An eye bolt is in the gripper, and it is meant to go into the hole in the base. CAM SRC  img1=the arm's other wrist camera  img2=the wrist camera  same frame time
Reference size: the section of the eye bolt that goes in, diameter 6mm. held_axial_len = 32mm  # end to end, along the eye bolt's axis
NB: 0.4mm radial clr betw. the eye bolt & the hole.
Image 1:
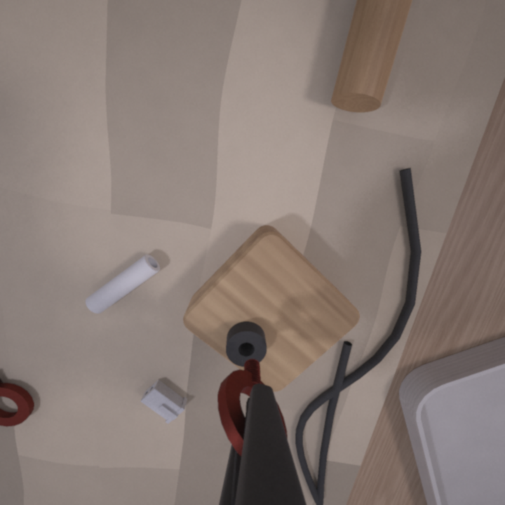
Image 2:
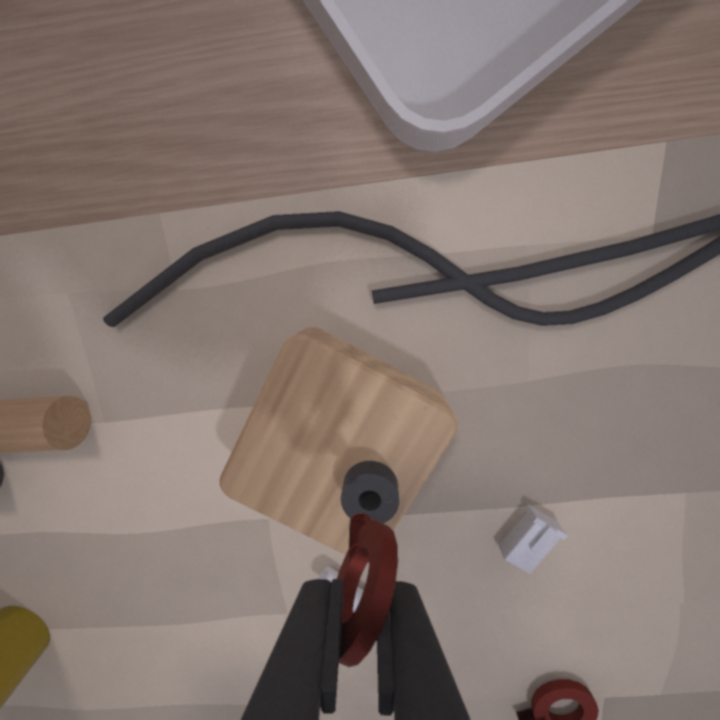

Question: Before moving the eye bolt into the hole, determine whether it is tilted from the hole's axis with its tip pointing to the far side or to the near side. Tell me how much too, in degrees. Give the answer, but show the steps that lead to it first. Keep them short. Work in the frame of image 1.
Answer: Tip at (252, 364)
10 mm back along its center line: (252, 387)
If it were straight, that would be at (253, 386)
The difference has a component of 1.2 px to the far side
At about 2.52 px/mm, that's 1.2 / 2.52 = 0.5 mm
Its tail end leans asin(0.5 / 10) = 3° that way, so its tip points to the near side
Answer: near side, 3°

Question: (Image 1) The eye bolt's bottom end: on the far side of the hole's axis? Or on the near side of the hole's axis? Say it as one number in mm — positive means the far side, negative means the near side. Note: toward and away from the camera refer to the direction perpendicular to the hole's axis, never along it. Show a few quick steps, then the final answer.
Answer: Image 1: tip at (252, 364), hole at (246, 349)
Image 2: tip at (360, 522), hole at (369, 500)
Let g be the gap along the axis, d the offset away from image 1's camera, and s the offset to the right in image 1
s ≈ 1.8 mm
In image 1 it looks 5.3 mm out along the axis: 0.59 g + 0.81 d - 0.01 s = 5.3
In image 2 it looks 5.3 mm out along the axis: 0.57 g - 0.3 d - 0.77 s = 5.3
Solving: g = 11.0 mm, d = -1.4 mm
Answer: -1.4

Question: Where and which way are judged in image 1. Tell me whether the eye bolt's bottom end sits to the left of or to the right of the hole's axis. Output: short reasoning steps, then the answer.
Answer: Tip at (252, 364), hole at (246, 349)
Gap along the axis ≈ 11.0 mm
Pushed straight in, it lands at (250, 346)
Its miss has a component of 4.5 px right
Scale that way ≈ 2.44 px/mm
Offset = 4.5 / 2.44 = 1.8 mm
Answer: right
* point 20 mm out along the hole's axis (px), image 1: (248, 387)
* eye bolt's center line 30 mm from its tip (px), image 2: (361, 640)
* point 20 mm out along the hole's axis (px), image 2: (367, 553)
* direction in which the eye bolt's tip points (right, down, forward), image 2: [0.00, -0.24, 0.97]
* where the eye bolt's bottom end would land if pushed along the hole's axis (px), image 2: (363, 496)

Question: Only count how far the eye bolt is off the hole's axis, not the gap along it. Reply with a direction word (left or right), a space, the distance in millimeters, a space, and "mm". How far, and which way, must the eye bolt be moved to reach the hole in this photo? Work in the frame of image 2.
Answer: right 2.0 mm

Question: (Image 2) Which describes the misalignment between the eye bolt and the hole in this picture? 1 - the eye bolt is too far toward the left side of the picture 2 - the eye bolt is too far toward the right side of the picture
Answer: 1
